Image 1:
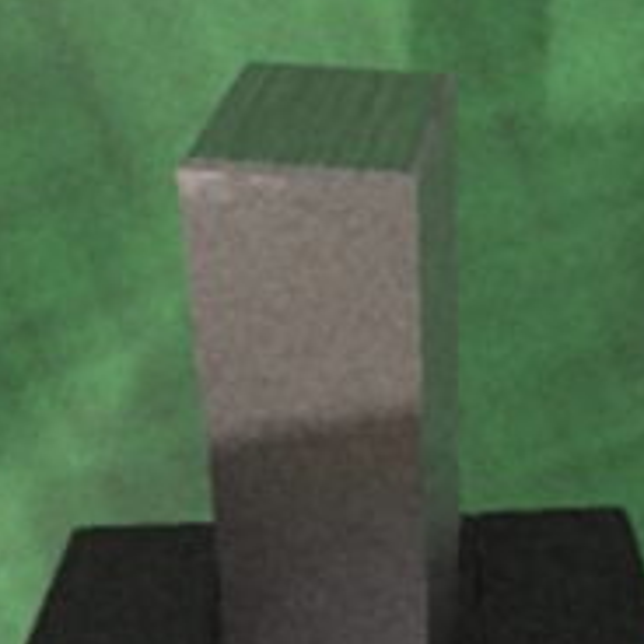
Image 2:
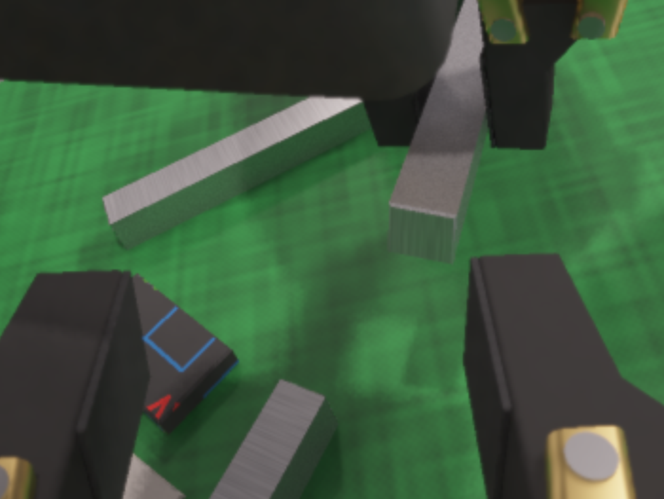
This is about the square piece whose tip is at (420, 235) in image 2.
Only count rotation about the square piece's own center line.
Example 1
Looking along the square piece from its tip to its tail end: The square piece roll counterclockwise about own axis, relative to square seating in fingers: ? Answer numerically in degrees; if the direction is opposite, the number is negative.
-11
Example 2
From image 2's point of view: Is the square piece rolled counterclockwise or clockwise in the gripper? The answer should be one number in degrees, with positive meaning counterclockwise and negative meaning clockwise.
-11
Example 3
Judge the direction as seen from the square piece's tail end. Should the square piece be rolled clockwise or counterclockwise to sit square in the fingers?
Clockwise
